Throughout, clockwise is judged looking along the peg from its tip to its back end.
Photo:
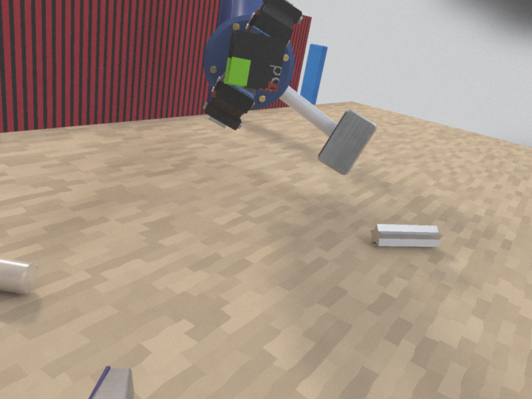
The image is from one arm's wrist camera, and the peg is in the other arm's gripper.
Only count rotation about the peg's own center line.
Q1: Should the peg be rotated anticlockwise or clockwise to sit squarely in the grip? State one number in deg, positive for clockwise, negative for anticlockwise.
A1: 19.8
